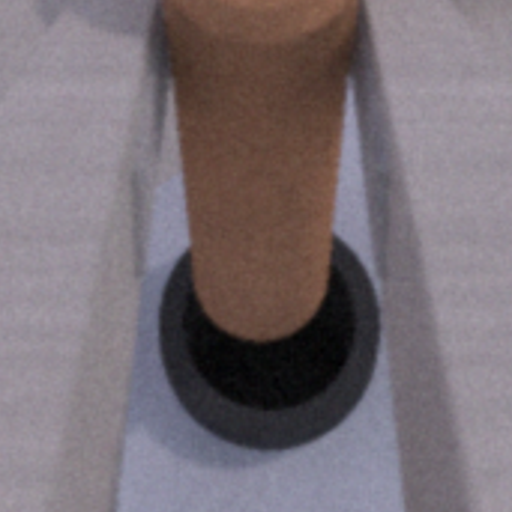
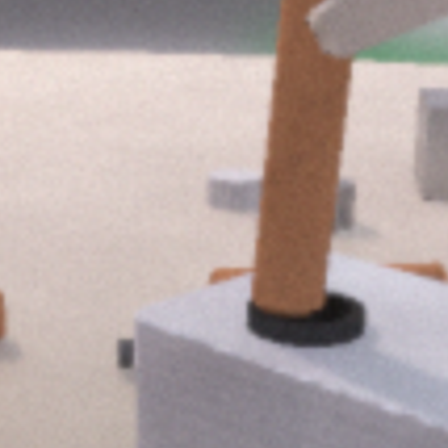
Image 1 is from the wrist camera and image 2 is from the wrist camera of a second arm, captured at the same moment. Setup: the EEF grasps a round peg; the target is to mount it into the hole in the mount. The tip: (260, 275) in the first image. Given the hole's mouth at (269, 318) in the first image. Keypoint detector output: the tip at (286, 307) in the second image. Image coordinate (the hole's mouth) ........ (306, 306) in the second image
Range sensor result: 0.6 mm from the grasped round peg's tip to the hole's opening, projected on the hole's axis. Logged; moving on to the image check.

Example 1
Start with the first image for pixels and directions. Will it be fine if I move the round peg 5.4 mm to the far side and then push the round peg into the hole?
No. That move goes the wrong way. Tilt the round peg's tail end 4° to the far side, pivoting on its tip. Move the round peg 5.4 mm to the near side. Then guide it straight in.
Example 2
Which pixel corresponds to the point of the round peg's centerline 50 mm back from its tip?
(260, 115)
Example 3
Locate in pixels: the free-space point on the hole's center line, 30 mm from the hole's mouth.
(272, 219)
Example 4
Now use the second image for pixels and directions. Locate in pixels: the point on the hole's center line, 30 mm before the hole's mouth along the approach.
(312, 184)
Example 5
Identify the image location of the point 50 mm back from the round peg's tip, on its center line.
(309, 98)
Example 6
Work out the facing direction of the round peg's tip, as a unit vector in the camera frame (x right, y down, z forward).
[-0.11, 0.95, 0.30]
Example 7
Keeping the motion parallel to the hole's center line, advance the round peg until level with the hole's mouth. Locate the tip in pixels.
(286, 309)
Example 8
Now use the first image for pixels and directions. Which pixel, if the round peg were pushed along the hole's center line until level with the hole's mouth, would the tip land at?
(260, 277)
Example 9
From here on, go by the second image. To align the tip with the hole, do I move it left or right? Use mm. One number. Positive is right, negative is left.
+4.9
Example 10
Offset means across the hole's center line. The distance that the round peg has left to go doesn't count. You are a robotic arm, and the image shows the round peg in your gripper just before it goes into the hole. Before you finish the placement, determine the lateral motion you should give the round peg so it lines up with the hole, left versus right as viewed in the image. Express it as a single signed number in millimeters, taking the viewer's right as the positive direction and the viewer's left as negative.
+4.9 mm
